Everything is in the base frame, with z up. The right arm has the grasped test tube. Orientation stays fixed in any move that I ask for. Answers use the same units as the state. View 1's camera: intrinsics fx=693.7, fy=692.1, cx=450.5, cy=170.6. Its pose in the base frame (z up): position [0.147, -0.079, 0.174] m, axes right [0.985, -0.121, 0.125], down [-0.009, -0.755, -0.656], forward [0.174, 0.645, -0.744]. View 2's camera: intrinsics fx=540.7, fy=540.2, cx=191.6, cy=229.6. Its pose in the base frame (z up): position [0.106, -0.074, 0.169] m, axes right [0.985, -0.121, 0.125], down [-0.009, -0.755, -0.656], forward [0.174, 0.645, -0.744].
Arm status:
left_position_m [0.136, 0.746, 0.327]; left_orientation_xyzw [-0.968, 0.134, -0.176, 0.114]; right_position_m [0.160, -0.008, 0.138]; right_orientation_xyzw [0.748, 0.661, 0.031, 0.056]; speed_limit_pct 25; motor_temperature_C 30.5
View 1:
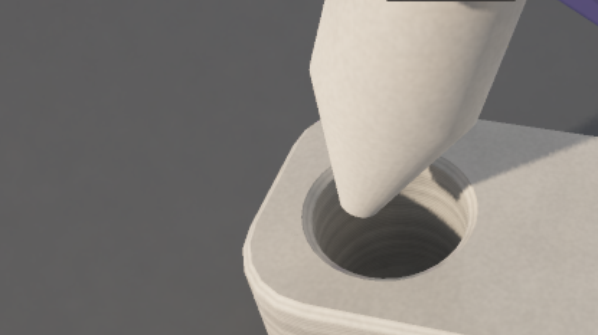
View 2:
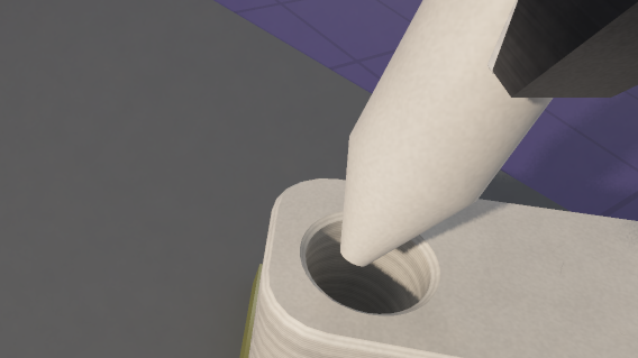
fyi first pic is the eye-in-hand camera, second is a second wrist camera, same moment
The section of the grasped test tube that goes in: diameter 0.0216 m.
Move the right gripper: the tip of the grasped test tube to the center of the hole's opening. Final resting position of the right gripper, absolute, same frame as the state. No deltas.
[0.165, -0.006, 0.135]
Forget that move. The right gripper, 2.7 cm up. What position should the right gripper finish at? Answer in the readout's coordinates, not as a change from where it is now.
[0.160, -0.008, 0.165]
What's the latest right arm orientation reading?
[0.748, 0.661, 0.031, 0.056]
